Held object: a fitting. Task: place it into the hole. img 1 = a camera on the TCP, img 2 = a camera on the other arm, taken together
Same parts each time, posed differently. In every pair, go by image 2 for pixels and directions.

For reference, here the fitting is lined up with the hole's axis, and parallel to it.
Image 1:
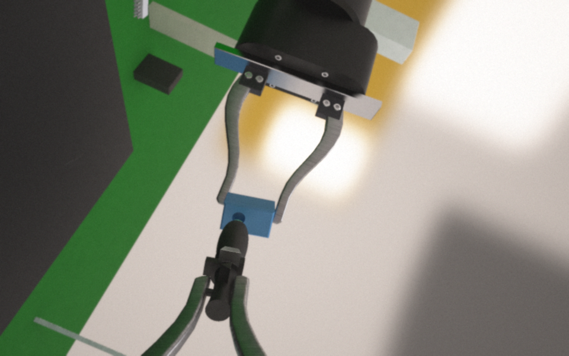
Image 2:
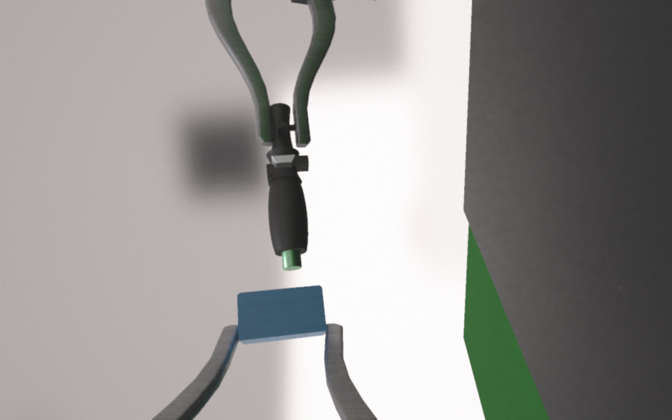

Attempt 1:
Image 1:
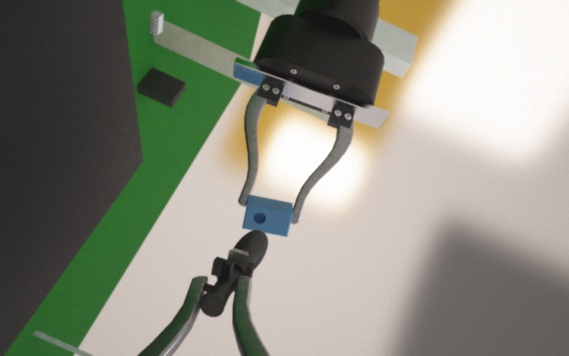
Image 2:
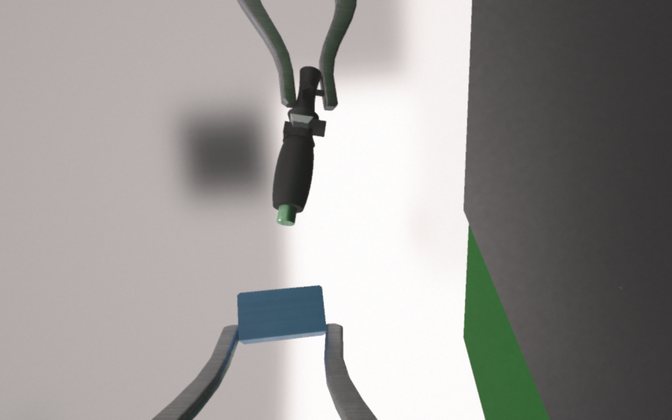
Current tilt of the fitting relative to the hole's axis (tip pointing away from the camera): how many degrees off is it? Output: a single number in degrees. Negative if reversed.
1.9
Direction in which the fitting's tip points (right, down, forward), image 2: [-0.12, 0.93, -0.35]

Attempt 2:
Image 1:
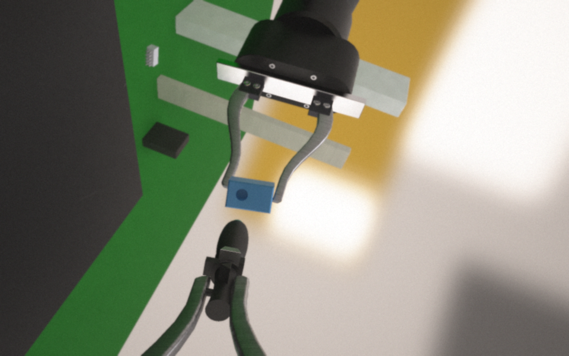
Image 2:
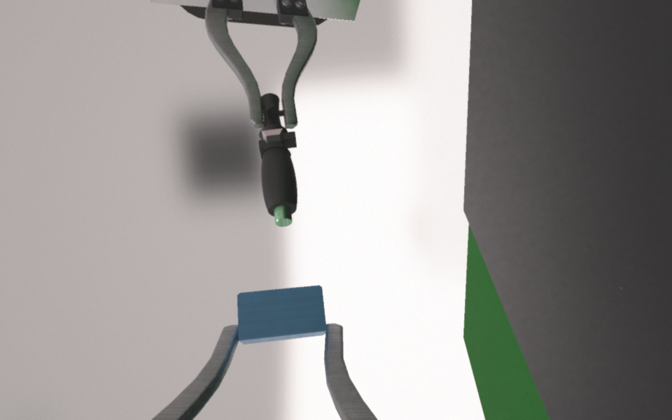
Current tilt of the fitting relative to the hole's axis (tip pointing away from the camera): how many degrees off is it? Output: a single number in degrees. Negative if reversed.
-9.9
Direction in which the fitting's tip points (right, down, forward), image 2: [0.16, 0.84, -0.51]
